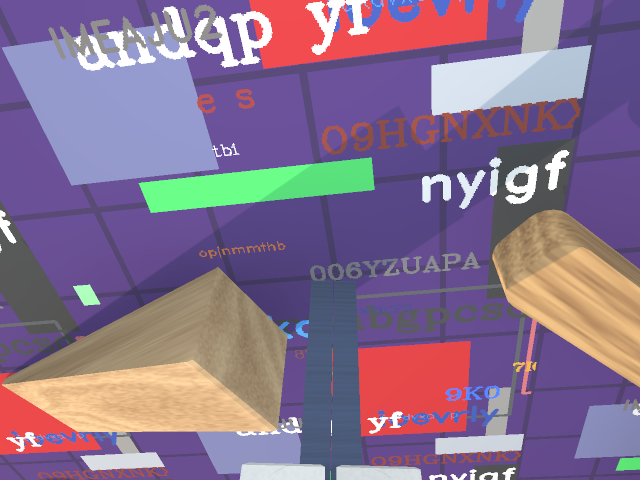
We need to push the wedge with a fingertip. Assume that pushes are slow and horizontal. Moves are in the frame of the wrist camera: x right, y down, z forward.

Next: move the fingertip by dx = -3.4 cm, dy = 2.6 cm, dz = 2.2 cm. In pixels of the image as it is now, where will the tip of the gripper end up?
(230, 372)

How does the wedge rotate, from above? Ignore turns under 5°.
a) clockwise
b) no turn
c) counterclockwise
a
